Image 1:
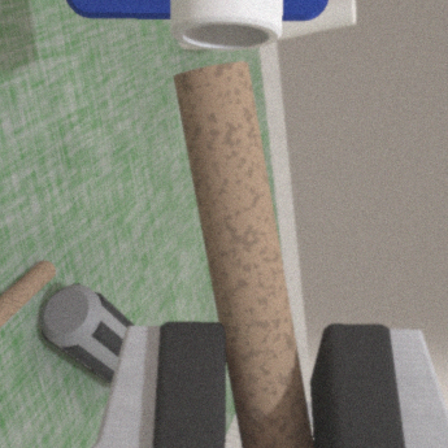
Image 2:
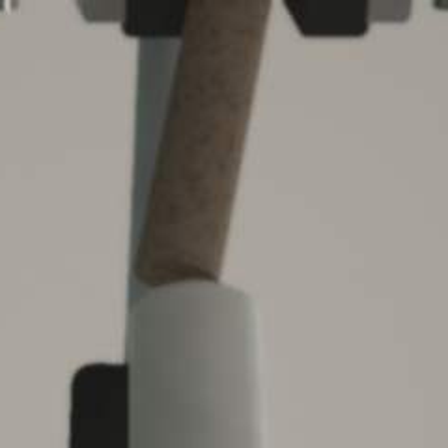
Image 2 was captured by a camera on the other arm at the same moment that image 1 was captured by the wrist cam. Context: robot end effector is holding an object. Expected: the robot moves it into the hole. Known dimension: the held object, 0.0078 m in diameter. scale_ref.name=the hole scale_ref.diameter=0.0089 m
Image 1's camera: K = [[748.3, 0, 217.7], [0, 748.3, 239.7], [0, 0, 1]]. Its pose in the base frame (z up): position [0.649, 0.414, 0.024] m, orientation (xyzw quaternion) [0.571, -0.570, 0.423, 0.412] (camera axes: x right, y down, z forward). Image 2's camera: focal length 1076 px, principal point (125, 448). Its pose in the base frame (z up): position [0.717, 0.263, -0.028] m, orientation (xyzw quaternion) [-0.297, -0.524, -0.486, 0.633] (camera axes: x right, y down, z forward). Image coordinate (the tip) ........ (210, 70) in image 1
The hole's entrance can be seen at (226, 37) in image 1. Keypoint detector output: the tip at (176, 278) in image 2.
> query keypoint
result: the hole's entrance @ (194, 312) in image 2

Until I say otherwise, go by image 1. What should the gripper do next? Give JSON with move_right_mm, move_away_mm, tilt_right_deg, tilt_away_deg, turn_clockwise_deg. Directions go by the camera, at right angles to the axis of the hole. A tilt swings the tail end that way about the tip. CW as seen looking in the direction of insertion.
{"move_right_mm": 1.5, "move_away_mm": 0.0, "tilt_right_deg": -11, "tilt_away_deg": -7, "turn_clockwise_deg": 0}
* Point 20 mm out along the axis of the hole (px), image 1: (223, 232)
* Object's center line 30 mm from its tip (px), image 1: (261, 351)
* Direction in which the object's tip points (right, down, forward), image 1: [-0.18, -0.98, -0.12]
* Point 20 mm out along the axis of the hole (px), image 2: (189, 125)
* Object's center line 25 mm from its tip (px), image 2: (223, 37)
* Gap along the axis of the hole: 3 mm
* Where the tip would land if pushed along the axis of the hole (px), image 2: (176, 312)
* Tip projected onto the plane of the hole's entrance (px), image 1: (211, 36)
